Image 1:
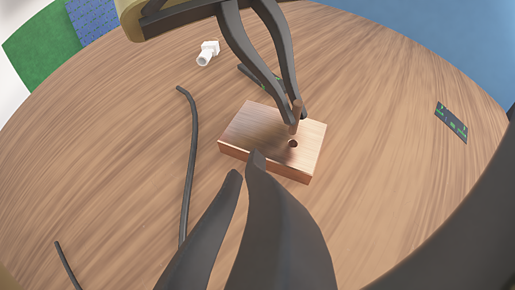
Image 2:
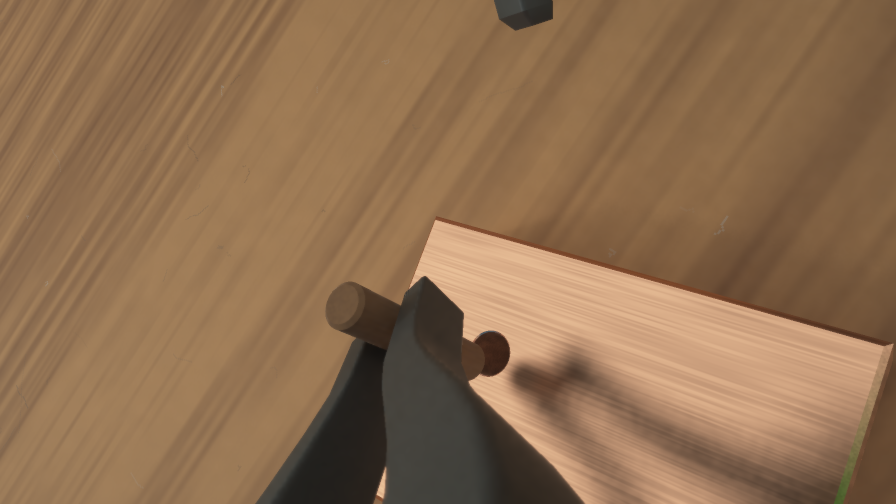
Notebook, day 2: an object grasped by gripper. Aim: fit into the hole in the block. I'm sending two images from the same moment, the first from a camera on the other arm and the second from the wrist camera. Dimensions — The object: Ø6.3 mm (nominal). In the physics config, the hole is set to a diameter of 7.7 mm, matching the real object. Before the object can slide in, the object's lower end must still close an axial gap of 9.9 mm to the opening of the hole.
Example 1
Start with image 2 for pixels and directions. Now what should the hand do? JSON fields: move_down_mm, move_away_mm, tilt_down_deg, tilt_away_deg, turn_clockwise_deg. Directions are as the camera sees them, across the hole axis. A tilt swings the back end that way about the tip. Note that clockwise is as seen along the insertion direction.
{"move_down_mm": -2.4, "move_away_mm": 2.4, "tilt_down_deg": 4, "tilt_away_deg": -2, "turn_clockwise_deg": 0}
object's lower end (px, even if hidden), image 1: (292,132)
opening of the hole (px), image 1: (292,143)
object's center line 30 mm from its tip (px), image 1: (297,104)
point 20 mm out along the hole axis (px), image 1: (296,126)
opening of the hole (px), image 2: (489,353)
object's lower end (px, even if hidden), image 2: (469,362)
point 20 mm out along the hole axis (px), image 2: (428,333)
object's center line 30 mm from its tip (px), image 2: (353,309)
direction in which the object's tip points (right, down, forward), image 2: [0.51, 0.35, 0.78]
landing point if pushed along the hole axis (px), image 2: (497,370)
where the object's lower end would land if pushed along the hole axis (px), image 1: (290,140)
